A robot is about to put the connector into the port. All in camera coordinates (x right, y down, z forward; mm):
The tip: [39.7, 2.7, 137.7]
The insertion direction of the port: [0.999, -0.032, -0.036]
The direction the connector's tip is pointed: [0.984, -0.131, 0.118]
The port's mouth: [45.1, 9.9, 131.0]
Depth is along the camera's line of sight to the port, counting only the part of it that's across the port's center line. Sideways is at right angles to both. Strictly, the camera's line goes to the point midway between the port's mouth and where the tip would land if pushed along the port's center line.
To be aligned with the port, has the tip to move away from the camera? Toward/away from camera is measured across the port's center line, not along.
no
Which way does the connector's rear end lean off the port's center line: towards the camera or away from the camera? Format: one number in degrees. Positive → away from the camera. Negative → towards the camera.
-9
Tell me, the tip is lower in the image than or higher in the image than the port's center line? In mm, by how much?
higher, 7.7 mm
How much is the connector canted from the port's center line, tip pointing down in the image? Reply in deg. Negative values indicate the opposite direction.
-6
